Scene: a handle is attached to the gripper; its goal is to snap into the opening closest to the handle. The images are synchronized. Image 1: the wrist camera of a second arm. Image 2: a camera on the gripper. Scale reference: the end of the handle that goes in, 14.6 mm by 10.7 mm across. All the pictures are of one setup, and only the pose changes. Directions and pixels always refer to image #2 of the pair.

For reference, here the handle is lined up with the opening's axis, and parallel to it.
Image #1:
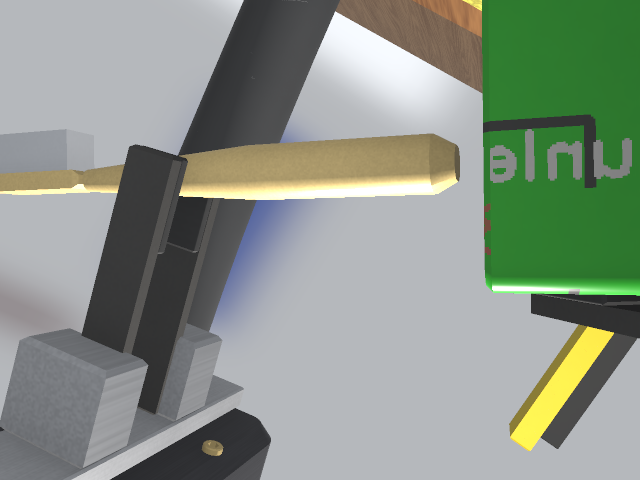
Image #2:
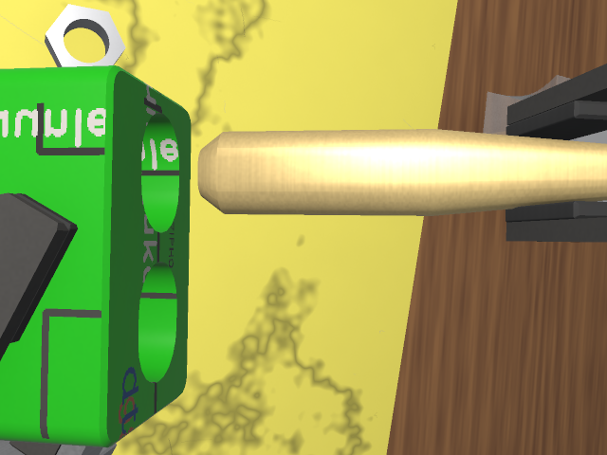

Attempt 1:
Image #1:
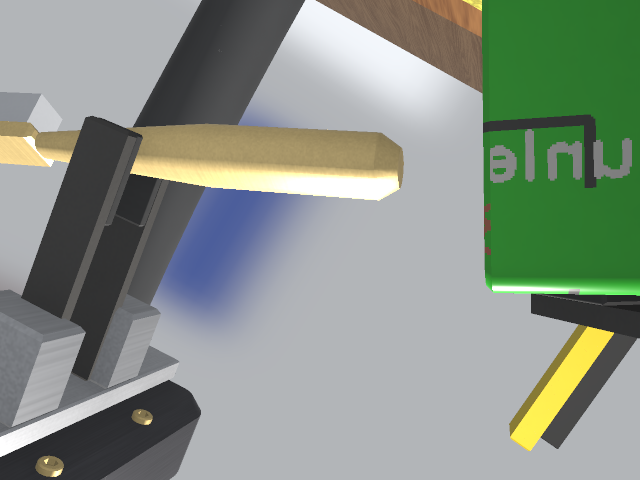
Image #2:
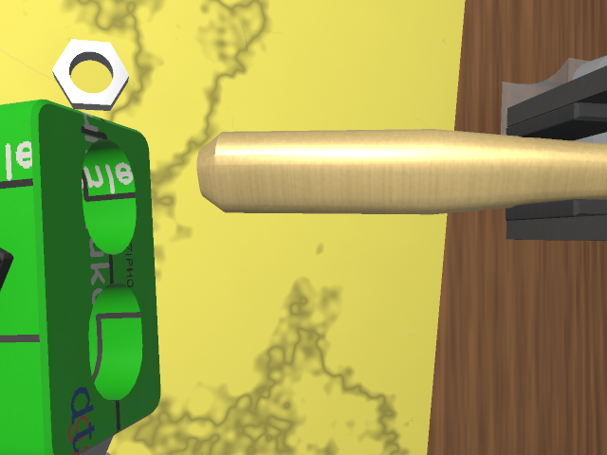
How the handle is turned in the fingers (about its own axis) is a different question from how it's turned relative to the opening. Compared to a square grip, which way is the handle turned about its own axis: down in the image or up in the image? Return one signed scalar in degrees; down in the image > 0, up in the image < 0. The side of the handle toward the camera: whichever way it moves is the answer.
+30
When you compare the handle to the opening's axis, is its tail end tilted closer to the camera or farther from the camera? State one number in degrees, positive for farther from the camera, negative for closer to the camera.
+5
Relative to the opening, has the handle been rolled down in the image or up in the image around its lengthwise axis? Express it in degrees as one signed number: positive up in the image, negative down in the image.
-30
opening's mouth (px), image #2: (111, 196)
